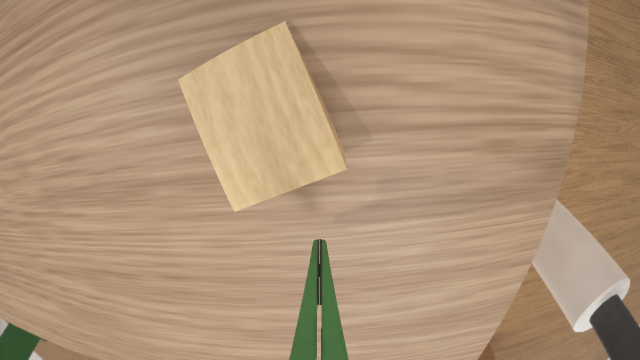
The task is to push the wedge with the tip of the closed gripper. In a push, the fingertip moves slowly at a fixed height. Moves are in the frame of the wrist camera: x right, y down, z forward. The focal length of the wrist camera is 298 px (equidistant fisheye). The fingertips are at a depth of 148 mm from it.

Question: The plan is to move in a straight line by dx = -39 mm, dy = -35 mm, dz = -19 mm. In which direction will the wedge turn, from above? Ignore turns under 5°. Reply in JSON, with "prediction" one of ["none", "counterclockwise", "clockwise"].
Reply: {"prediction": "clockwise"}

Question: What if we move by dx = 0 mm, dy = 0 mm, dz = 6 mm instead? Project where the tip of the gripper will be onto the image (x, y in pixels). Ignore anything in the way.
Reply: (319, 240)

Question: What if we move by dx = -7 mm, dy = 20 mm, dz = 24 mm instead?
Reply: (308, 267)
